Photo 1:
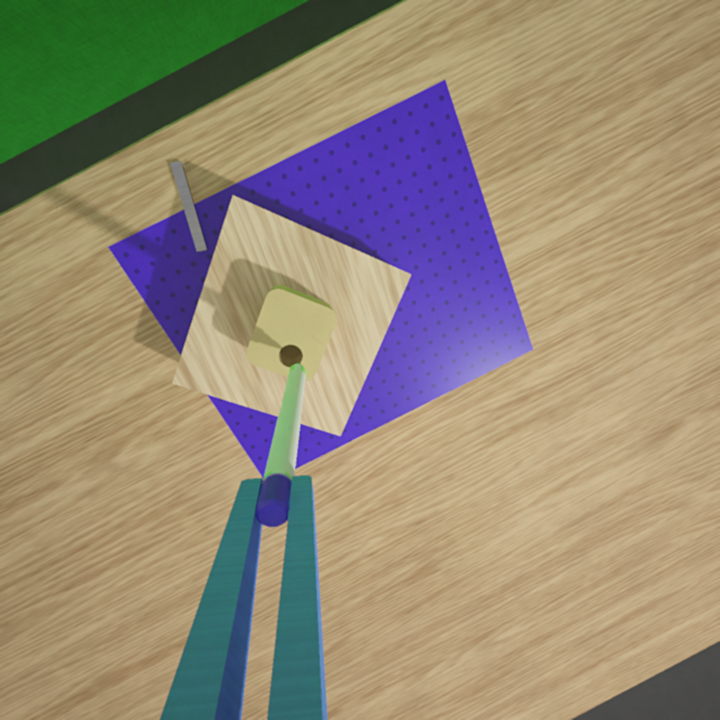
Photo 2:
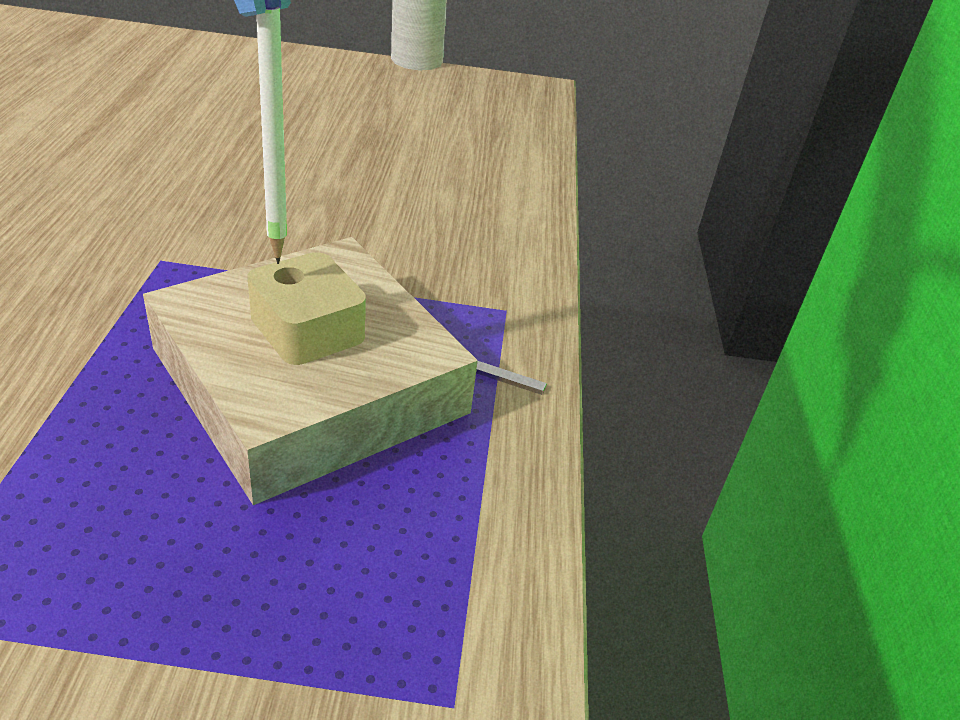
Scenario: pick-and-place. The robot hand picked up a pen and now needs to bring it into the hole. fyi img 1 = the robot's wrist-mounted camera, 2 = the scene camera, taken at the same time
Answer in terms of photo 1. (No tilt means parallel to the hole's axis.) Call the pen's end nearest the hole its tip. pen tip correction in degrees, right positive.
-3
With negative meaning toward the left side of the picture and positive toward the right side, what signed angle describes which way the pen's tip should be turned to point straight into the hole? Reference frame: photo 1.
-3°
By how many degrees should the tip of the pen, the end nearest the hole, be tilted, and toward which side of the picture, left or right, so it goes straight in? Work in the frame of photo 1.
3° to the left
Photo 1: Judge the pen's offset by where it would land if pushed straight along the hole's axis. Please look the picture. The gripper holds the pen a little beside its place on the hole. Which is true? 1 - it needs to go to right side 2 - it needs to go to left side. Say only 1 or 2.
2
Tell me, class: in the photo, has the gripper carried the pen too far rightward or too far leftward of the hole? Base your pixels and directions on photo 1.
It has carried it too far rightward.
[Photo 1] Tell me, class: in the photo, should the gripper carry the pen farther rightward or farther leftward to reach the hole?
It should carry it farther leftward.
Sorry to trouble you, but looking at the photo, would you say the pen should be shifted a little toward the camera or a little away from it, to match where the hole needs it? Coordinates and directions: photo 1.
toward
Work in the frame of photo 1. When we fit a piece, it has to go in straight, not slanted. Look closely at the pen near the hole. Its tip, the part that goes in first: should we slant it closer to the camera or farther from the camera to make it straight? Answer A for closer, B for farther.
B
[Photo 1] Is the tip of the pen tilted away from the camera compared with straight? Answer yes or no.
no
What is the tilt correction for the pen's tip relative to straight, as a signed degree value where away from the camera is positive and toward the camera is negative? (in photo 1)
+2°
